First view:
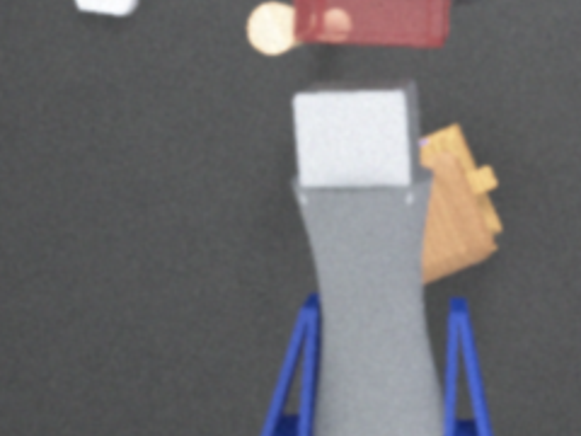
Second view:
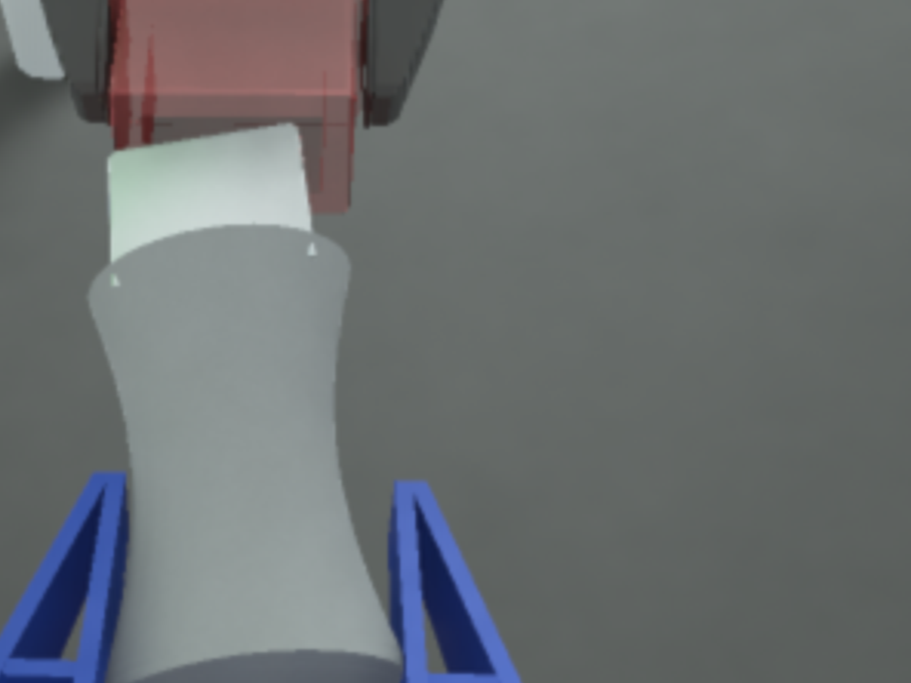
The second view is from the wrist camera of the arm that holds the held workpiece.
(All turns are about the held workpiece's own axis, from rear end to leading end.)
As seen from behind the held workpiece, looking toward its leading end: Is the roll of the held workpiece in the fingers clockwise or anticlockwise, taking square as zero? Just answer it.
anticlockwise

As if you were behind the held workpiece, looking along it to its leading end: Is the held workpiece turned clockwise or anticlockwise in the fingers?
anticlockwise

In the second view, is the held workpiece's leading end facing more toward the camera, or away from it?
away
